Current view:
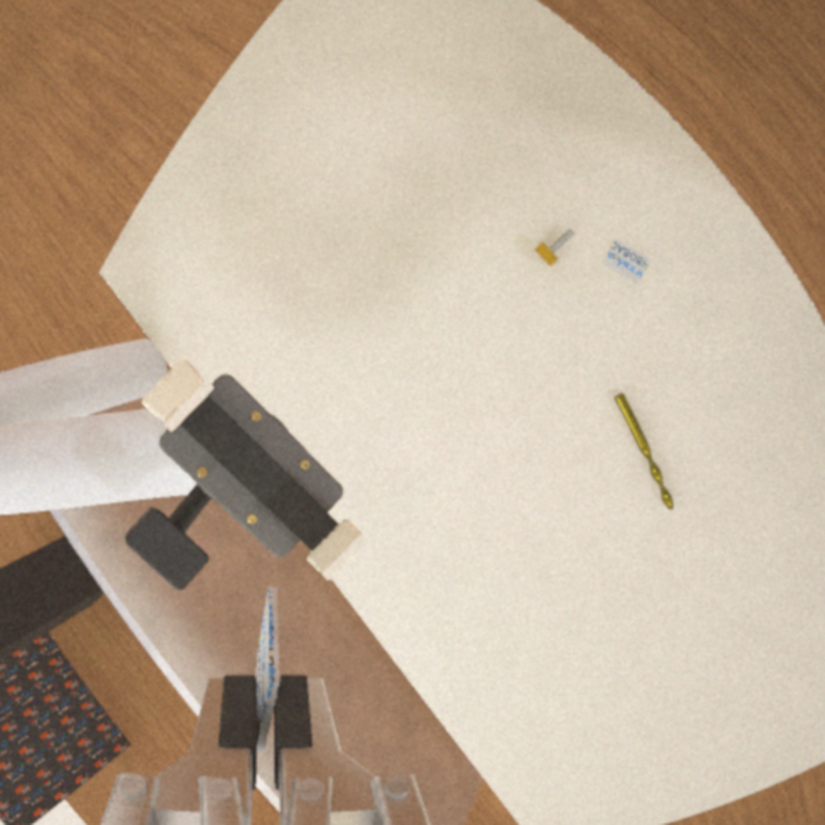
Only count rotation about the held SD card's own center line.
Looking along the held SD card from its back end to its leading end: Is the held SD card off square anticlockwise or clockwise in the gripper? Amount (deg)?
7° clockwise

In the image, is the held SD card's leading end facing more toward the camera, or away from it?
away
